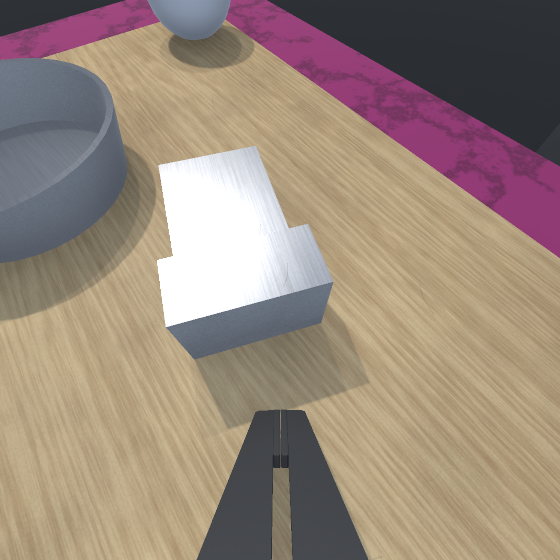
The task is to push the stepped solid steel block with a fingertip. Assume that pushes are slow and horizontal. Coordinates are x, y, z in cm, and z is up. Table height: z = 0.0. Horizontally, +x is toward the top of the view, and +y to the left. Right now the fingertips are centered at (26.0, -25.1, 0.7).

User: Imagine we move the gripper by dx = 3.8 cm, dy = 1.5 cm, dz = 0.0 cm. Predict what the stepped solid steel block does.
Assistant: It slides along with almost no turn.
